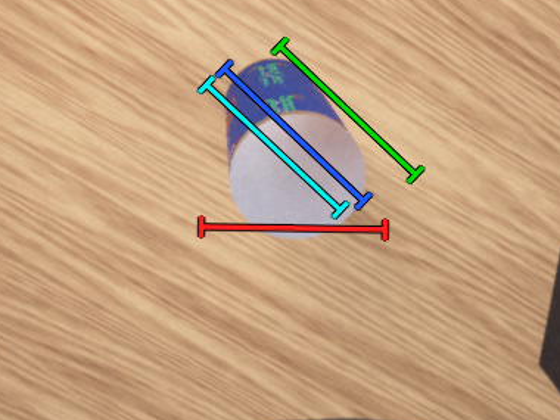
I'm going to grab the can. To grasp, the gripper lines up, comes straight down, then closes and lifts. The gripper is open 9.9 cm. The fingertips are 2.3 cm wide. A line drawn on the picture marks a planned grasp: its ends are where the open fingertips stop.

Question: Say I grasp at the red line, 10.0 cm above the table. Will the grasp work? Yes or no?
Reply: No
